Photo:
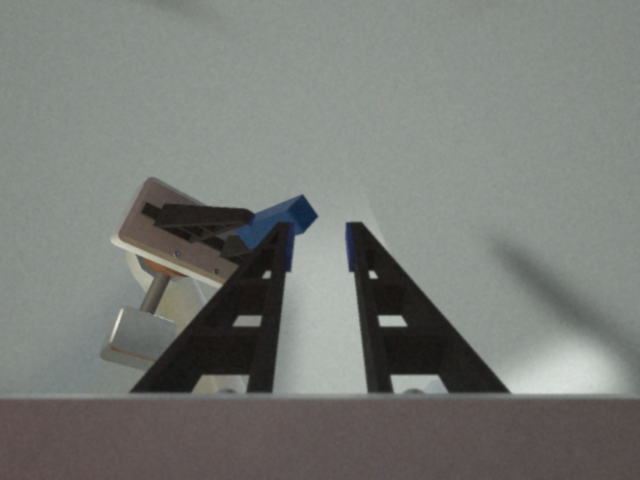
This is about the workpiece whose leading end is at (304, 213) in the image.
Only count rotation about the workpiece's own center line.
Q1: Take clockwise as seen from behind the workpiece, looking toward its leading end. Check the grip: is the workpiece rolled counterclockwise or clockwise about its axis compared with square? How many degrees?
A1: 25 degrees counterclockwise
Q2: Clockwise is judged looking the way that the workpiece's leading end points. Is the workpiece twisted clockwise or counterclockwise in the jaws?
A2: Counterclockwise
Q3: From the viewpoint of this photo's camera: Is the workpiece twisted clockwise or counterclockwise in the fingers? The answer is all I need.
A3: Clockwise
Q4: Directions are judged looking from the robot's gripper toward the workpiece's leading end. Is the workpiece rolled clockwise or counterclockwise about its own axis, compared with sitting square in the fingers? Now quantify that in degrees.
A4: 25 degrees counterclockwise
